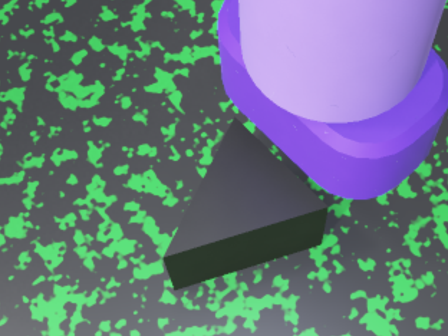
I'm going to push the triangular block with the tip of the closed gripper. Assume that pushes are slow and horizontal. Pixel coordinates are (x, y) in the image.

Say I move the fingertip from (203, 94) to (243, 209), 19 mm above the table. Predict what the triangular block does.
It slides, and turns clockwise by about 50° (seen from above).
